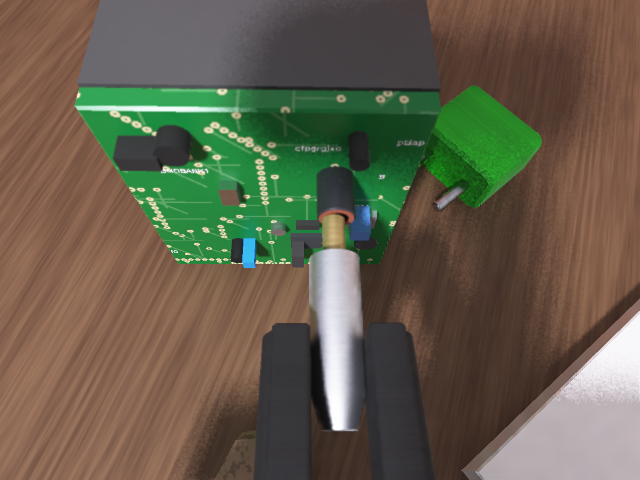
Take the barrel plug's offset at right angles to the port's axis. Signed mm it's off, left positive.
0.8 mm

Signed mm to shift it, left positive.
-0.8 mm

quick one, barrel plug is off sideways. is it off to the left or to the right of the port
to the left

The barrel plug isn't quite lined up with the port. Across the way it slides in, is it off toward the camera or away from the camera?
toward
